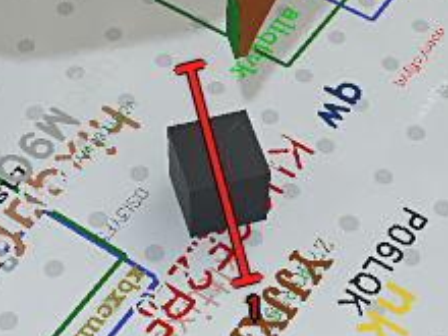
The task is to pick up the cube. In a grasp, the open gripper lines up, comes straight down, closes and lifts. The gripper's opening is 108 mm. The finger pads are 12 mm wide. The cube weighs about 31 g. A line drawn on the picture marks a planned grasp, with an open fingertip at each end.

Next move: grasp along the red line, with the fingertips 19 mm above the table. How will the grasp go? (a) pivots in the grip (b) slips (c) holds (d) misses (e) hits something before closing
c
